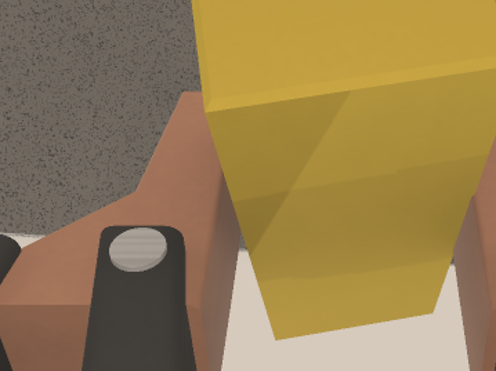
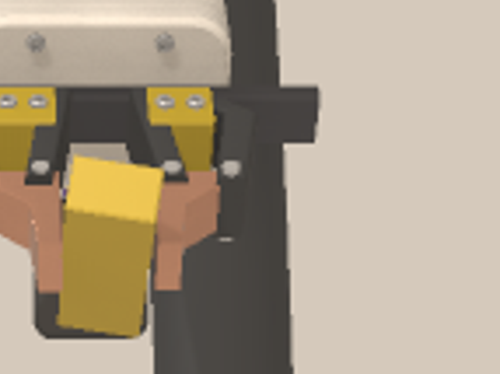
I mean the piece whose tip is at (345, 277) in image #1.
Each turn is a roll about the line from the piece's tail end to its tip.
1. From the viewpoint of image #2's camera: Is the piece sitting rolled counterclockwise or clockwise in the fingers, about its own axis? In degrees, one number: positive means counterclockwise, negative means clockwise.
-10
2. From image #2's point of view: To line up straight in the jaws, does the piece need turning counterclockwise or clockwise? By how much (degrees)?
10° counterclockwise
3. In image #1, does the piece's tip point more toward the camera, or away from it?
Away
